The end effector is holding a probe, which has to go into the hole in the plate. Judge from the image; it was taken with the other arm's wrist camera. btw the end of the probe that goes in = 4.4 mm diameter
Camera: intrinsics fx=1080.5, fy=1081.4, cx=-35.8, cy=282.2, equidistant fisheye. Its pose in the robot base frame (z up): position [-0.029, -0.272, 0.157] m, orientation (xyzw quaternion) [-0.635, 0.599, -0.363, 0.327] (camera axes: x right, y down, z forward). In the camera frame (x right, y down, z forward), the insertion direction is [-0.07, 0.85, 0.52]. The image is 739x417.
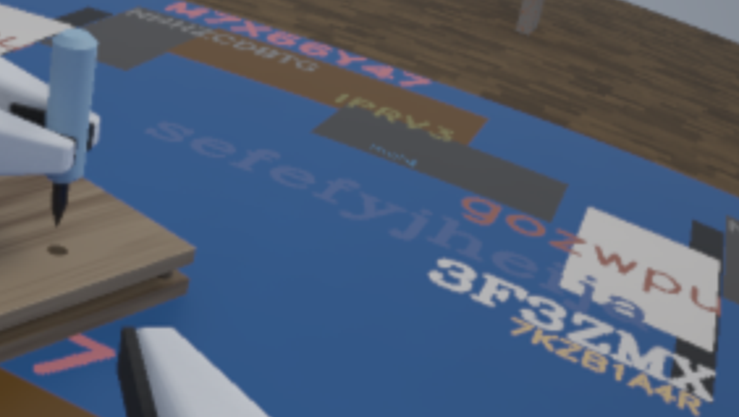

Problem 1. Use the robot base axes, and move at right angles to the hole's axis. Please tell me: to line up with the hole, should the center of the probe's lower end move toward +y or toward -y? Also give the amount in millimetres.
-y, 1.2 mm

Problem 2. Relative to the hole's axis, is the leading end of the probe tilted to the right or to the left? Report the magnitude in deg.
Right, 1°

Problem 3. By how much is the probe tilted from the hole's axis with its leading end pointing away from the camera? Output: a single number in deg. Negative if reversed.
3

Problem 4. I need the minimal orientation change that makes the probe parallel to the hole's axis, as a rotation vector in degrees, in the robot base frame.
[1, 2, 0]

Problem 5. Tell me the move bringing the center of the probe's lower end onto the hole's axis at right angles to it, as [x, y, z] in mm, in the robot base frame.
[2.5, -1.2, 0.0]

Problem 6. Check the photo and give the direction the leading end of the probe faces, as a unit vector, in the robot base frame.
[0.04, -0.02, -1.00]

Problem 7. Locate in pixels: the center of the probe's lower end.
(56, 226)

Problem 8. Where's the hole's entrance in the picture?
(57, 250)

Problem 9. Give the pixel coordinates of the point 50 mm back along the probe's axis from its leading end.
(74, 49)

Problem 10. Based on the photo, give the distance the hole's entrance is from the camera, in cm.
29.2 cm

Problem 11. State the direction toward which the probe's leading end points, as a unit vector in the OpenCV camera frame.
[-0.05, 0.83, 0.56]

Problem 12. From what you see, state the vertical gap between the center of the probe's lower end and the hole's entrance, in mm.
8.7 mm

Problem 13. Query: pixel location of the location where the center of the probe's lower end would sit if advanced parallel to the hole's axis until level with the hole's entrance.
(53, 254)

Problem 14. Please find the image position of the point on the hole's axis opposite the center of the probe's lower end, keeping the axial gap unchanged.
(60, 222)

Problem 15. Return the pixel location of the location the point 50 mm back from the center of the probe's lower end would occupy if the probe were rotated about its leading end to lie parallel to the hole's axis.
(78, 47)
